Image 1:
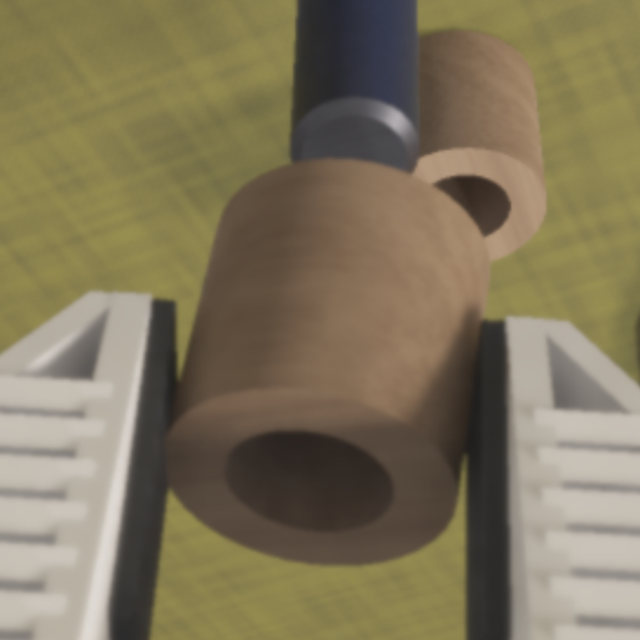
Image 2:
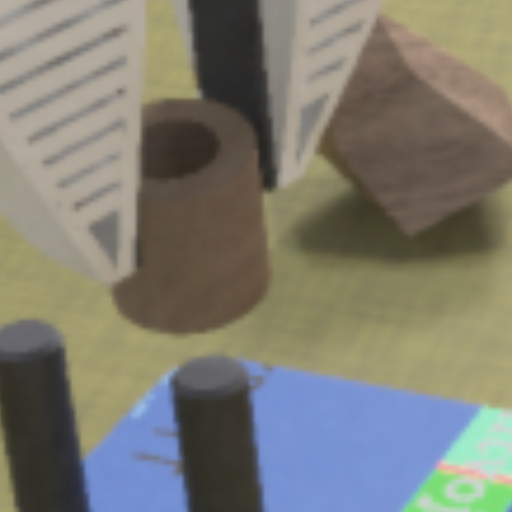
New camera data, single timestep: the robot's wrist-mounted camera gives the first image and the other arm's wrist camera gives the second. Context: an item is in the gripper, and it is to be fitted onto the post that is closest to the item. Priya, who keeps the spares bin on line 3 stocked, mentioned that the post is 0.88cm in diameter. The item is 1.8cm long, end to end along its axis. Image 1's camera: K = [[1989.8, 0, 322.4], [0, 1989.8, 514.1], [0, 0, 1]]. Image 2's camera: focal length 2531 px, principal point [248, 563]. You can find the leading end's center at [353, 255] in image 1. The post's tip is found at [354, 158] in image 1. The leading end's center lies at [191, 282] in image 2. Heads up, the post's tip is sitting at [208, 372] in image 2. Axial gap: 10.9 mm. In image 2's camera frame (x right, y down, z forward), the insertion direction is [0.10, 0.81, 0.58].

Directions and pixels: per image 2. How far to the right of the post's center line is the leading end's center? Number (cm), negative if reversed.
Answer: -0.06

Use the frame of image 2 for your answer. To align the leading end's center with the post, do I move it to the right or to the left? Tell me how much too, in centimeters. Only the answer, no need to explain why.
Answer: right, 0.06 cm

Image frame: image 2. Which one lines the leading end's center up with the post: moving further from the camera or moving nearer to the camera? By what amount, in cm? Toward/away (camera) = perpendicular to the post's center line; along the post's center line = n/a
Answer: nearer, 0.07 cm

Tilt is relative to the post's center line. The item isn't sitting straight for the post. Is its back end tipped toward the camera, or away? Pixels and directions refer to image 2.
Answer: Toward

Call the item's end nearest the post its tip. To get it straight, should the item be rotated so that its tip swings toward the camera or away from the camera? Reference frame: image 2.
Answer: Toward the camera
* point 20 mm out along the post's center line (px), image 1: [351, 367]
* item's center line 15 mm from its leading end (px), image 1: [316, 444]
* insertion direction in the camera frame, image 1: [0.02, -0.75, 0.66]
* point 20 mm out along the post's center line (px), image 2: [188, 209]
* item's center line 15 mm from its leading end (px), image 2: [174, 171]
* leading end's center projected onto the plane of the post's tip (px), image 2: [202, 369]
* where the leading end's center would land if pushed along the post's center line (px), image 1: [354, 147]
